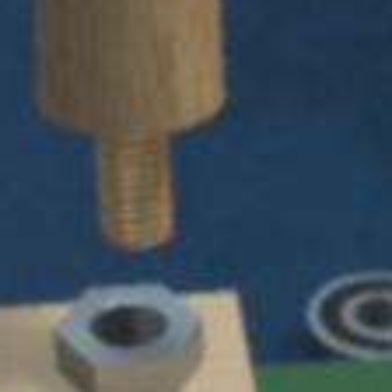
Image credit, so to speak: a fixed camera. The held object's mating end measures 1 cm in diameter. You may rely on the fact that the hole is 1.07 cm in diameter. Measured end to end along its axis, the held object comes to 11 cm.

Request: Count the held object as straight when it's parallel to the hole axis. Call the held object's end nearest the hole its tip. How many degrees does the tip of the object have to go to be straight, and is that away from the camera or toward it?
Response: 5°, away from the camera
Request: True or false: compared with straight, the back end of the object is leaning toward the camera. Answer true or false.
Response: false
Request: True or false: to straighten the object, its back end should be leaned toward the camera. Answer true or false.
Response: true
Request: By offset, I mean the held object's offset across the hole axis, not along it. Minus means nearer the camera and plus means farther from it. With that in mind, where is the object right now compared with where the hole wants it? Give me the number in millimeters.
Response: +6 mm
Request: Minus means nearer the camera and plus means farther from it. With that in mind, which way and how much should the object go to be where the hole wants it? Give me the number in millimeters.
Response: -6 mm
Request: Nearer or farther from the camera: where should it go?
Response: nearer
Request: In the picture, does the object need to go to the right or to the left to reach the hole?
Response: It needs to go to the left.
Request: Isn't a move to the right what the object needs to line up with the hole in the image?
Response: No
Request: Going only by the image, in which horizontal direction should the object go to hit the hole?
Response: Leftward
